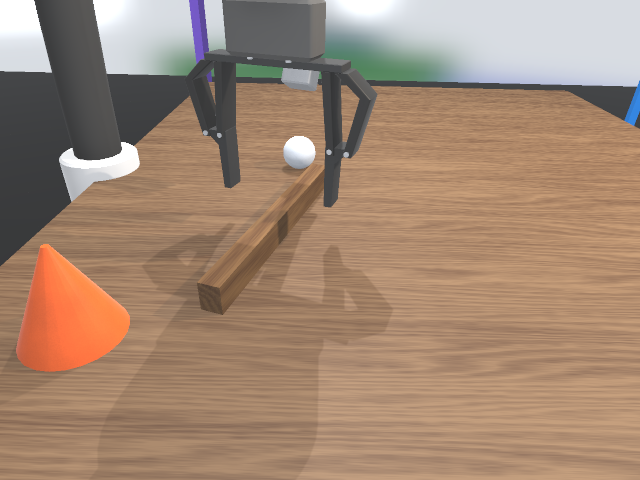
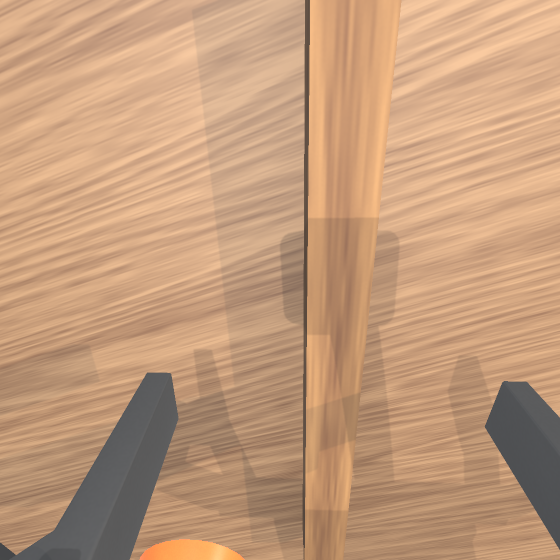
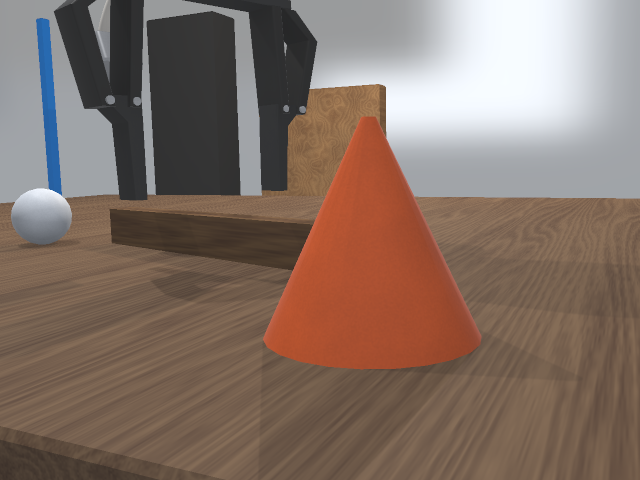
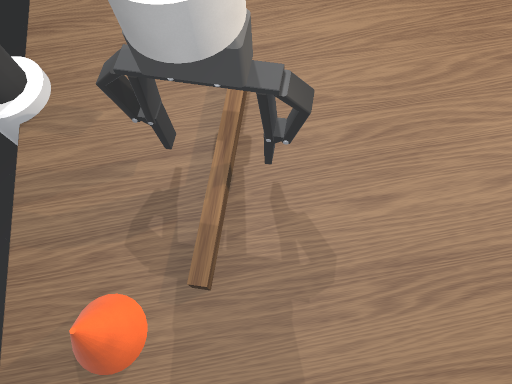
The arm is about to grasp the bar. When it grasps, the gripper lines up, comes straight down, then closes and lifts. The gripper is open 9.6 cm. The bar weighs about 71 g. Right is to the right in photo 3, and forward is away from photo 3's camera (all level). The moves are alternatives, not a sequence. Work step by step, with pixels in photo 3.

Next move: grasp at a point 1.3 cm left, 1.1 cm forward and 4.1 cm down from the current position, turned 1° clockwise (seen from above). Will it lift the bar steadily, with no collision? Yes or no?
Open fingertips: (125, 267) and (254, 249)
Their height above the table: -0.3 cm
Way in: a finger hits the table at (246, 244).
Answer: No

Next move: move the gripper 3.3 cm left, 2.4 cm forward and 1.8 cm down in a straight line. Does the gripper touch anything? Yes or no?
Path of the gripper's tip: (210, 194) to (168, 221)
Height above the table: 3.8 cm to 2.0 cm
Nothing is in the way.
Answer: No

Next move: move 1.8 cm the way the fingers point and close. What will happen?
Open fingertips: (141, 231) and (271, 217)
Their height above the table: 2.0 cm
Way in: clear.
The fingers overlap it by 0.6 cm from their tips.
Width at the pads: 1.8 cm
Once gripped, the pads press on it head-on.
Weight: about 71 g
Center of mass: (226, 236), 1.3 cm horizontally from the middle of where it's gripped
The pads can hold that.
Answer: It's held firmly, and lifts cleanly.

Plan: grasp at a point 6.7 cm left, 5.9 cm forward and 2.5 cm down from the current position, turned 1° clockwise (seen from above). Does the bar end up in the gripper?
Open fingertips: (65, 233) and (190, 221)
Their height above the table: 1.2 cm
Way in: clear.
The fingers overlap it by 1.3 cm from their tips.
Width at the pads: 1.9 cm
Once gripped, the pads press on it head-on.
Weight: about 71 g
Center of mass: (226, 236), 10.2 cm horizontally from the middle of where it's gripped
The pads can hold that.
Answer: Yes

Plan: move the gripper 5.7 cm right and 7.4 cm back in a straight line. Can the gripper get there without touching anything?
Path of the gripper's tip: (210, 194) to (299, 200)
Height above the table: 3.8 cm to 3.8 cm
Nothing is in the way.
Answer: Yes
